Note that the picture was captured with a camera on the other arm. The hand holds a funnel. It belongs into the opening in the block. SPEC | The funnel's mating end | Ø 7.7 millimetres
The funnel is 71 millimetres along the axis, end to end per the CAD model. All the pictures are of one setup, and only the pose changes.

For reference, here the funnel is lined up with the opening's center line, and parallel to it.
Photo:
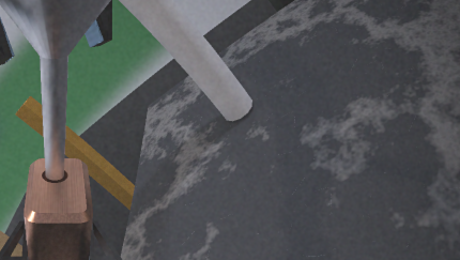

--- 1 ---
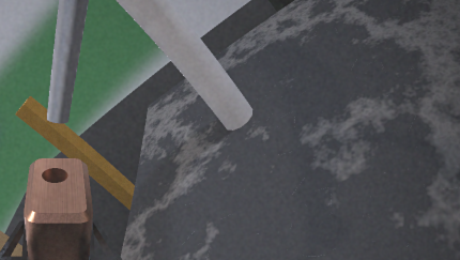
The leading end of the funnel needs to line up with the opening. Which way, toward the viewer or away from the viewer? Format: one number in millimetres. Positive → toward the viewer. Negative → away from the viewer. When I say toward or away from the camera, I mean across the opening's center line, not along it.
-4

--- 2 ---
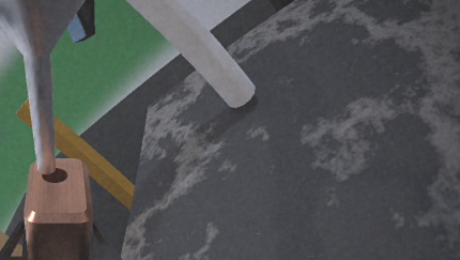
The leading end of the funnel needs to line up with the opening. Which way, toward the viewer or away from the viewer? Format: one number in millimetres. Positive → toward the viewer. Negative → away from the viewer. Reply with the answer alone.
3

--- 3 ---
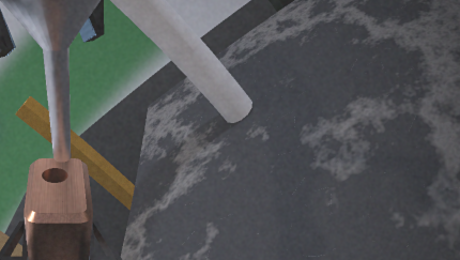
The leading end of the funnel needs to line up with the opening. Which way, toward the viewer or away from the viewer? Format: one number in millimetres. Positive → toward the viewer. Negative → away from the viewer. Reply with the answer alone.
11

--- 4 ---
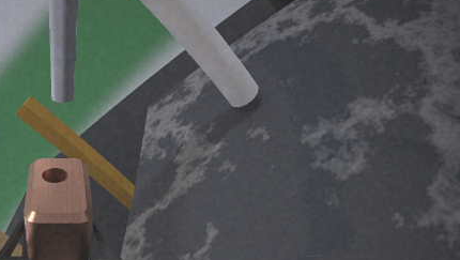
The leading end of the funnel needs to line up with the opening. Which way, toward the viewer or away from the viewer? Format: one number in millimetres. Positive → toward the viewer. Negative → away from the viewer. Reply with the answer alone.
-3

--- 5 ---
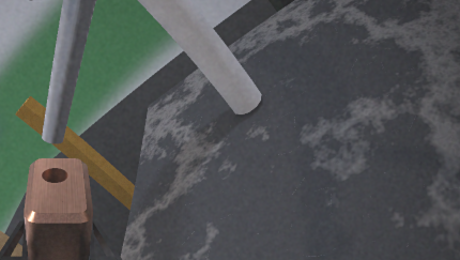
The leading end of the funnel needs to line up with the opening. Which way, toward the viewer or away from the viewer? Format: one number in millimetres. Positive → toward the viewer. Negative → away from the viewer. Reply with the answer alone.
-6

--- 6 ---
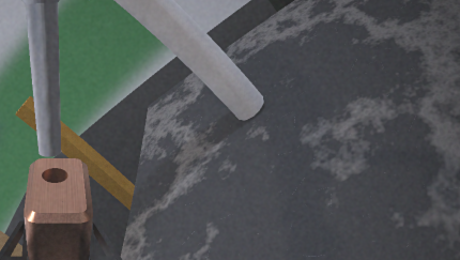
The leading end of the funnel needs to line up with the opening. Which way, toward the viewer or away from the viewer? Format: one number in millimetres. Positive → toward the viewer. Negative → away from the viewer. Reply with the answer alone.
-11
